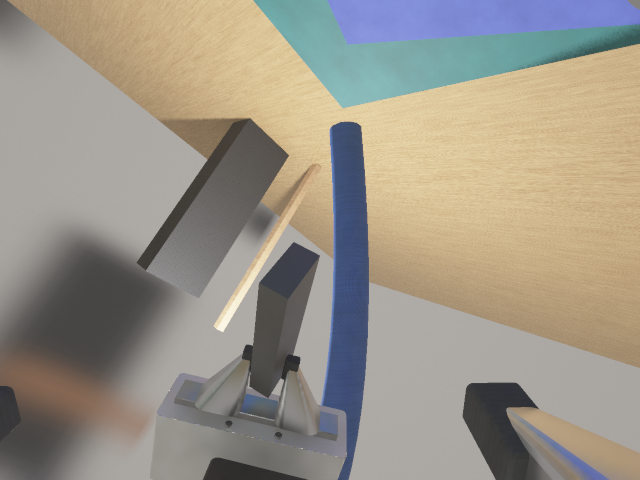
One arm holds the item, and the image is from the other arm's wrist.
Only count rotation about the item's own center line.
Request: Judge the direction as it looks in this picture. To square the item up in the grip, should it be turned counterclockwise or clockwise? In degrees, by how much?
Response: 18.7 deg counterclockwise
